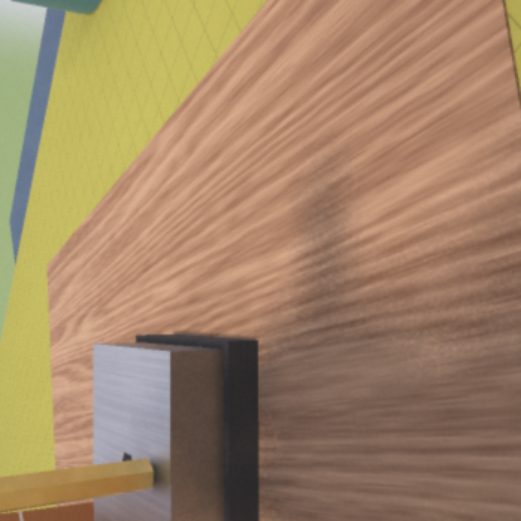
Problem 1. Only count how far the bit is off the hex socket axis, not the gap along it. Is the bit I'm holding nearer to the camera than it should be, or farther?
It's nearer than it should be.
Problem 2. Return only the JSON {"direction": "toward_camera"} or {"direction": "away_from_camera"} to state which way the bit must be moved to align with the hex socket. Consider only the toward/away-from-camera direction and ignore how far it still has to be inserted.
{"direction": "away_from_camera"}
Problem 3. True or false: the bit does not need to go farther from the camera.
False
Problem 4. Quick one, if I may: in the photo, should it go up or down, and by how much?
Up, 2.2 mm
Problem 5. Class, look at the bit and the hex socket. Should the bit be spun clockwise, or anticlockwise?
clockwise
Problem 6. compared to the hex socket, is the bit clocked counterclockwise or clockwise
counterclockwise
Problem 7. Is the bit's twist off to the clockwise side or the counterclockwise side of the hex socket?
counterclockwise
